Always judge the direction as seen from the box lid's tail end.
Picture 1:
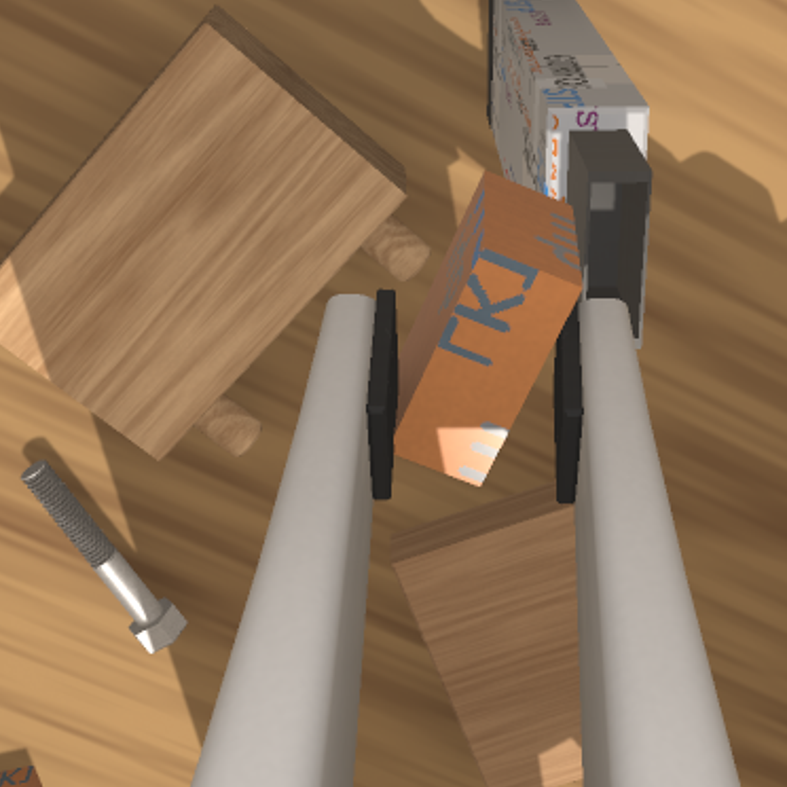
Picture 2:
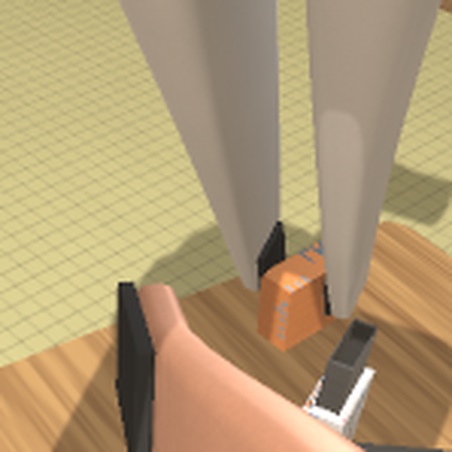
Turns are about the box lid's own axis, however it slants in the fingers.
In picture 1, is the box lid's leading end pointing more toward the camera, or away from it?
away

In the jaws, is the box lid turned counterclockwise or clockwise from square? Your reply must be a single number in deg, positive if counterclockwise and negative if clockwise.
-22.7

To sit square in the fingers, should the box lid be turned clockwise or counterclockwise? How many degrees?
22.7° counterclockwise

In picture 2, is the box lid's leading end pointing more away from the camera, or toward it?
away
